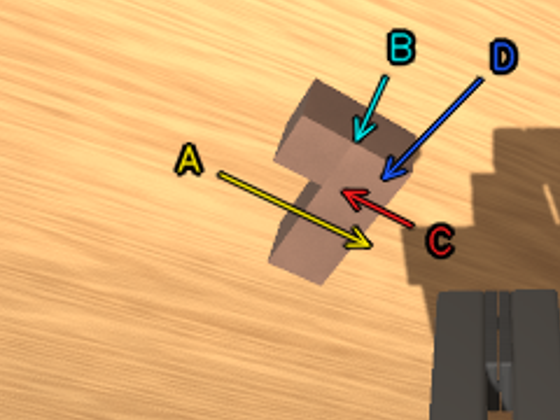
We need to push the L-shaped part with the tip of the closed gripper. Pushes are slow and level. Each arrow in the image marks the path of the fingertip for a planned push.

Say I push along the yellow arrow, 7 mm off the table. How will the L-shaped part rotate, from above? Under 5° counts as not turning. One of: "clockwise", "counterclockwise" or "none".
counterclockwise
